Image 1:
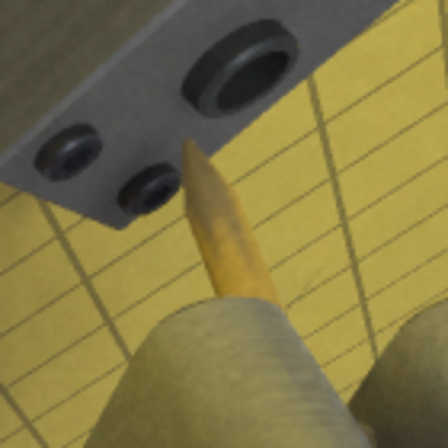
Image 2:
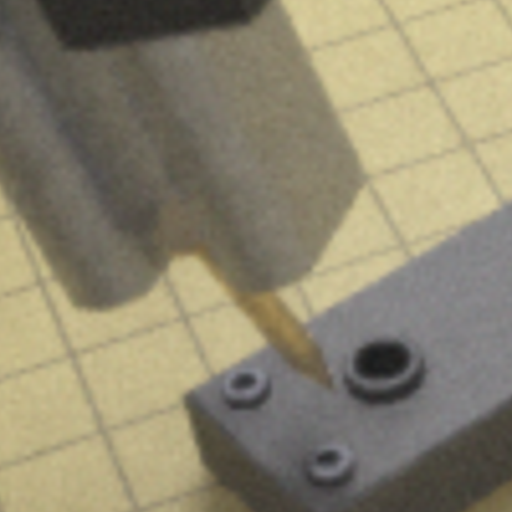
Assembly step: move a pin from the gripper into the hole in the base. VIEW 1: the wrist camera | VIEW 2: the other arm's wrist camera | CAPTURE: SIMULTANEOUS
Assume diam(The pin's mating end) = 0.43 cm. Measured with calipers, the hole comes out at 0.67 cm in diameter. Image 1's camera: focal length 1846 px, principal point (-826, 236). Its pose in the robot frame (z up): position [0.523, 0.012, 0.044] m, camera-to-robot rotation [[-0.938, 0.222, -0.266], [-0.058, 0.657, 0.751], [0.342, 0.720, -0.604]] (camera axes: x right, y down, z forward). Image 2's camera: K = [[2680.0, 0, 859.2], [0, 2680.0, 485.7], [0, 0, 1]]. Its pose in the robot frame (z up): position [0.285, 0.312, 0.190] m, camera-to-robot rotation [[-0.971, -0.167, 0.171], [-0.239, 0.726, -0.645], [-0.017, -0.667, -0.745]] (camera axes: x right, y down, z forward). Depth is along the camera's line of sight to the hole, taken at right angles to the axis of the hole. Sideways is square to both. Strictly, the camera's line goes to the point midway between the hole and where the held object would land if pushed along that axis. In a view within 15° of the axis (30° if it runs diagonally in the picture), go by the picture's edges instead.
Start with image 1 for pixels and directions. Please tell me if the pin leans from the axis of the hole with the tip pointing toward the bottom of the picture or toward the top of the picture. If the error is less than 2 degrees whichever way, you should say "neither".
up
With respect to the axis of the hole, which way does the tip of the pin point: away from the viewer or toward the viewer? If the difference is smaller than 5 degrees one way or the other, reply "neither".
away
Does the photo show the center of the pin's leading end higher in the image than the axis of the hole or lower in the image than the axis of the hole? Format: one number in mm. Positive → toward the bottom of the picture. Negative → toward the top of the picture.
6.9
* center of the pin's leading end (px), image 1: (187, 140)
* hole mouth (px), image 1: (251, 80)
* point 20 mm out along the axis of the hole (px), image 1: (429, 251)
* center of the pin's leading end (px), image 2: (332, 389)
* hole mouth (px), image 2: (382, 360)
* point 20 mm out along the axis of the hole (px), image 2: (354, 232)
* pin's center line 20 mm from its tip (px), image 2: (240, 279)
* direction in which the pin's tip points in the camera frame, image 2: [0.35, 0.57, 0.74]
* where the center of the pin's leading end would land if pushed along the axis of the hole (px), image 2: (333, 391)
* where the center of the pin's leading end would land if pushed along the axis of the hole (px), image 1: (185, 138)
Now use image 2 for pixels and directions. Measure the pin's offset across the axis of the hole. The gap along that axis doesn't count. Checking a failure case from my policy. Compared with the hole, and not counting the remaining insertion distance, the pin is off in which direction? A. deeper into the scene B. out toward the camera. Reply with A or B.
B
